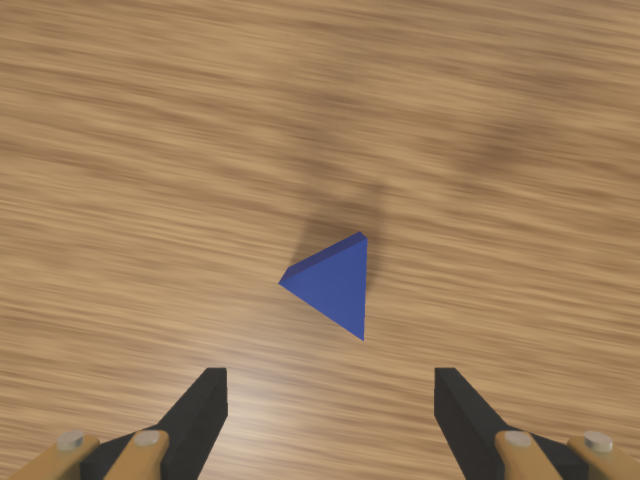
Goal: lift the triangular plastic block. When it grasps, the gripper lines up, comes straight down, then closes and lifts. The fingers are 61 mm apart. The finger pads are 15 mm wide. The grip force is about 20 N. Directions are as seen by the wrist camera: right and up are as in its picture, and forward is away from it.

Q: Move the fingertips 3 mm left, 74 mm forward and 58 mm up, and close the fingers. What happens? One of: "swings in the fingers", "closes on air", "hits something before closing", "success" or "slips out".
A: closes on air

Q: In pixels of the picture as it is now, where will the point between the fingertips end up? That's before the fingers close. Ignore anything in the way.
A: (319, 212)
